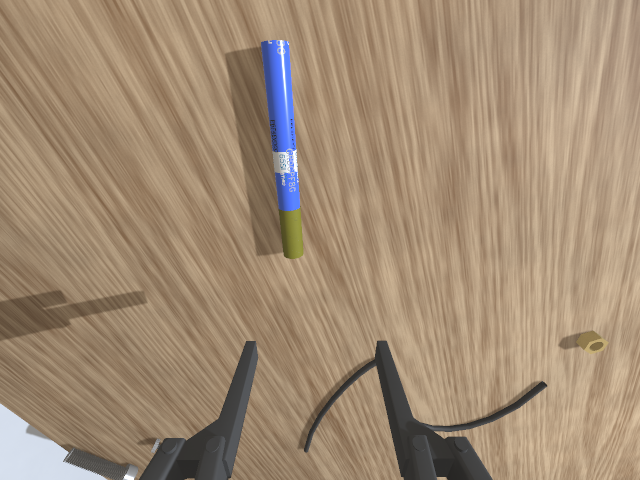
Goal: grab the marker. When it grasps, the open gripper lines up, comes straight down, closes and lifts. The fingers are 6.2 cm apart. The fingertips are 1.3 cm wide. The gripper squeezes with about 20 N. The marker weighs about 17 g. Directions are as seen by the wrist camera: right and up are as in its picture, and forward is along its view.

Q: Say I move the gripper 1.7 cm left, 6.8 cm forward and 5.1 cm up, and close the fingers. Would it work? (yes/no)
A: no

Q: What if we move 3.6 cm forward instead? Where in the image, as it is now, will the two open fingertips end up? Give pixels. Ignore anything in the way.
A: (269, 327) and (364, 327)

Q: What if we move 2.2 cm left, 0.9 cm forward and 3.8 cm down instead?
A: (221, 412) and (333, 411)

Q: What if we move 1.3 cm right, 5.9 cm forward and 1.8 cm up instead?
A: (292, 294) and (377, 294)

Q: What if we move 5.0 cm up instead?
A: (257, 254) and (375, 255)

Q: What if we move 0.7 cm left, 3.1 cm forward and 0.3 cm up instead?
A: (257, 326) and (354, 326)

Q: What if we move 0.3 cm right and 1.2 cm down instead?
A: (262, 372) and (380, 371)

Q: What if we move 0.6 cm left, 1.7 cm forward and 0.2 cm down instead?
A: (253, 341) and (360, 341)
